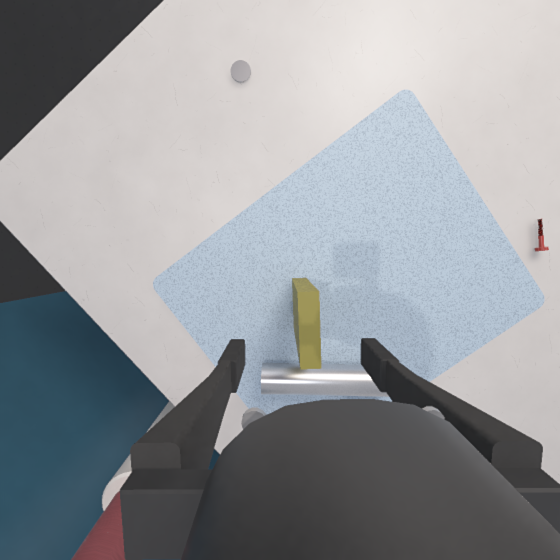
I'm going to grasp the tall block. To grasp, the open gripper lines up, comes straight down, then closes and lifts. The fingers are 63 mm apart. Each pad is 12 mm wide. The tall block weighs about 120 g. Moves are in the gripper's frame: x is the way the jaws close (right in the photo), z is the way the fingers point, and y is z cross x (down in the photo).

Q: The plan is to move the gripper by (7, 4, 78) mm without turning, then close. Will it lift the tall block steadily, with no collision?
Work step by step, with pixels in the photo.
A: Open fingertips: (265, 322) and (341, 321)
Their height above the table: 110 mm
Way in: clear.
The fingers overlap it by 5 mm from their tips.
Width at the pads: 17 mm
Once gripped, the pads press on it head-on.
Weight: about 120 g
Center of mass: (303, 314), 6 mm horizontally from the middle of where it's gripped
The pads can hold that.
Answer: Yes.

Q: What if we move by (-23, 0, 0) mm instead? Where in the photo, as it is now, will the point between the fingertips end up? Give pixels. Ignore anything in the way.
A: (260, 351)

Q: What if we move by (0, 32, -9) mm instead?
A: (304, 416)

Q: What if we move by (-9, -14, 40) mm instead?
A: (285, 311)

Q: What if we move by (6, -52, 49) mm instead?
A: (306, 254)
